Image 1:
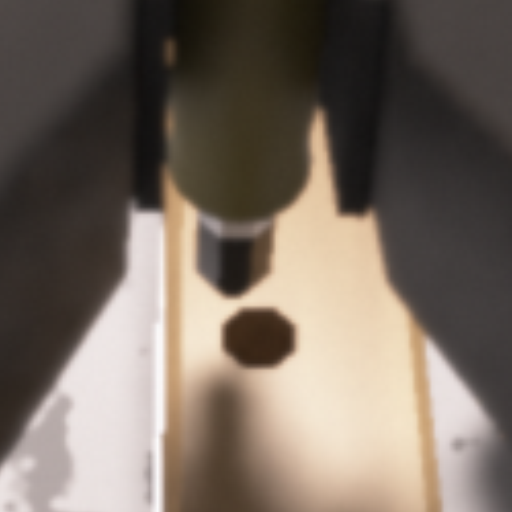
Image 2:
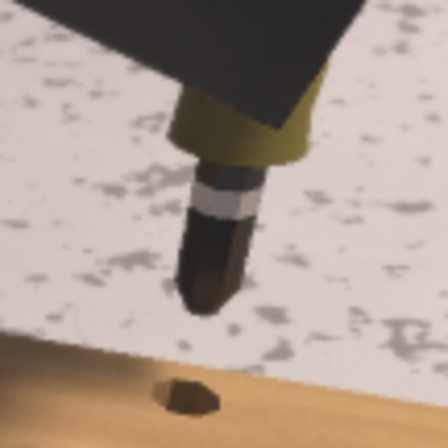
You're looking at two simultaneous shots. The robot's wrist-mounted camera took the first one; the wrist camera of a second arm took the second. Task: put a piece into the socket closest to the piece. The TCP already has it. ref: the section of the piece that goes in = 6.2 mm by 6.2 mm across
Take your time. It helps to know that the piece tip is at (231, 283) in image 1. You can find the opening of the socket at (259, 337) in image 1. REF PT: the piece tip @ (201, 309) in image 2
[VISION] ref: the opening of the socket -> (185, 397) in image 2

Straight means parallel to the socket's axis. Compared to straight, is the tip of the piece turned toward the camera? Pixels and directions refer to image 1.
No
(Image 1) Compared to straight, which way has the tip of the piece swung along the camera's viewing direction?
Away from the camera
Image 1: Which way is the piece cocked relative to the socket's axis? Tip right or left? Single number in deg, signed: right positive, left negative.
0
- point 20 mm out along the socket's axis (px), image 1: (273, 195)
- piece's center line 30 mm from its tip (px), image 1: (246, 42)
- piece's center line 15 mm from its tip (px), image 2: (232, 163)
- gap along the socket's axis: 8.5 mm
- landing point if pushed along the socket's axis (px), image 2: (183, 382)
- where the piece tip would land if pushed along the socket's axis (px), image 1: (227, 340)
